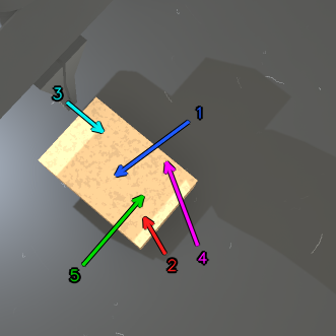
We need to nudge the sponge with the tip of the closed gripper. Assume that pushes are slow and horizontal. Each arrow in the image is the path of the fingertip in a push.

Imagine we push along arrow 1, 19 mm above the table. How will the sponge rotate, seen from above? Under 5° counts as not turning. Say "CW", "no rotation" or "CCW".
no rotation
